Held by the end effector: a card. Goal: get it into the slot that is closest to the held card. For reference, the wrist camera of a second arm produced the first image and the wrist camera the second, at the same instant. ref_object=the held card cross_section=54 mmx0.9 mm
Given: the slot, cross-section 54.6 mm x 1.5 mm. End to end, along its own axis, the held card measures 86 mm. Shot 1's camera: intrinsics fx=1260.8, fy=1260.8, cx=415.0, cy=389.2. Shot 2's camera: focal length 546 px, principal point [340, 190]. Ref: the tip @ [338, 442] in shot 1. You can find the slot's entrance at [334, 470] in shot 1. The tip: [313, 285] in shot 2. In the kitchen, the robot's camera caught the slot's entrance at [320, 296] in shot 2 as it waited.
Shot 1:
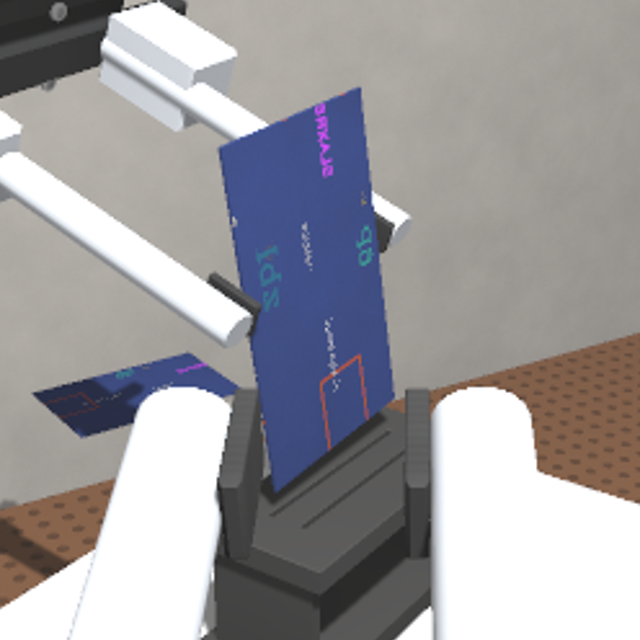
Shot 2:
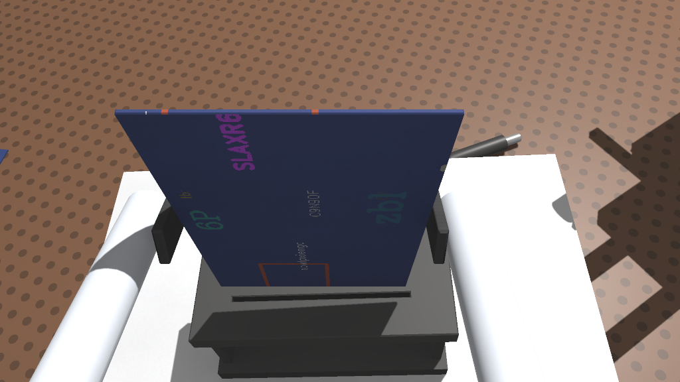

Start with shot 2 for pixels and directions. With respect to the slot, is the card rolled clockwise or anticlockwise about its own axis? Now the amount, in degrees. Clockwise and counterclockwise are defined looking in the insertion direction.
Clockwise, 0.2°

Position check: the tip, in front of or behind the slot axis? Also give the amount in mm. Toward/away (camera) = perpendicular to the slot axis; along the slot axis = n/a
Behind, 0.6 mm
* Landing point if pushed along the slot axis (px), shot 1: [337, 468]
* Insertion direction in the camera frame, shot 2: [0.07, 0.56, 0.83]
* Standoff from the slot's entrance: 7.8 mm

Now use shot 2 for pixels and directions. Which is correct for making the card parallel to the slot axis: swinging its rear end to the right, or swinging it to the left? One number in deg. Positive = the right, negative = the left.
-2.2

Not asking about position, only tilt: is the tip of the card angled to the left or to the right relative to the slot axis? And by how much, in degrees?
Left, 2.2°

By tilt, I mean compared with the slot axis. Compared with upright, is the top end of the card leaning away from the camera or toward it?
toward

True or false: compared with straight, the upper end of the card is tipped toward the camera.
True
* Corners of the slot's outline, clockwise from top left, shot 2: [234, 296], [407, 291], [407, 296], [234, 301]
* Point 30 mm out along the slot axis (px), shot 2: [308, 250]
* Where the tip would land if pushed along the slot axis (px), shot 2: [316, 295]
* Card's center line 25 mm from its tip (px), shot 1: [326, 355]
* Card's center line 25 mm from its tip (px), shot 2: [309, 254]
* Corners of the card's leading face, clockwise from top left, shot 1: [277, 489], [389, 400], [392, 400], [280, 489]

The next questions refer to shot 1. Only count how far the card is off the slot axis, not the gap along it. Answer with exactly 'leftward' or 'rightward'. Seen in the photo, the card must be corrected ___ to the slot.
leftward
